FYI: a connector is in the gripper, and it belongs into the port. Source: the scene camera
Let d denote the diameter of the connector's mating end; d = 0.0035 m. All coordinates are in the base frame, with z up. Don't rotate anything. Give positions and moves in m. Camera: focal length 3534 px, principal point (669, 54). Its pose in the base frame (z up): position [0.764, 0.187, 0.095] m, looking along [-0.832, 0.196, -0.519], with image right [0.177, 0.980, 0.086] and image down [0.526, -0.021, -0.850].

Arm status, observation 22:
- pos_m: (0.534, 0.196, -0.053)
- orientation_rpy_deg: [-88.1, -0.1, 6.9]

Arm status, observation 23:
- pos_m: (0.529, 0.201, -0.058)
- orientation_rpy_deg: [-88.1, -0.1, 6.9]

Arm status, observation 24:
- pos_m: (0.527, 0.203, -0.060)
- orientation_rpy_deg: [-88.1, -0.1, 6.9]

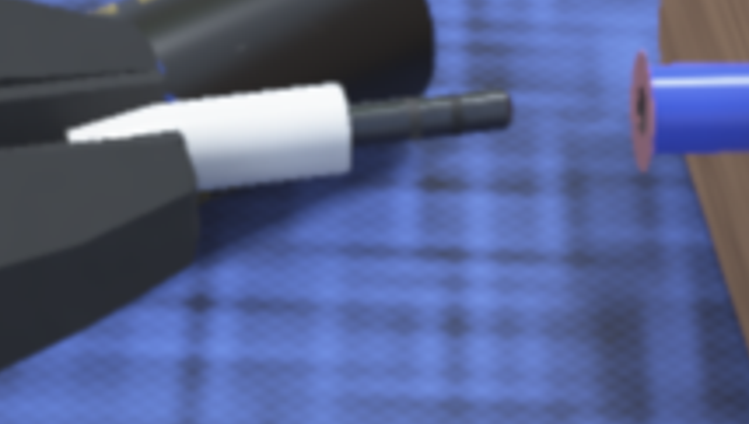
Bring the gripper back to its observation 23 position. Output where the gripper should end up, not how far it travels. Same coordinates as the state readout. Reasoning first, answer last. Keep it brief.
Now at (0.527, 0.203, -0.060)
Move by (0.002, -0.002, 0.002)
x: 0.527 + 0.002 = 0.529
y: 0.203 - 0.002 = 0.201
z: -0.060 + 0.002 = -0.058
Final answer: (0.529, 0.201, -0.058)
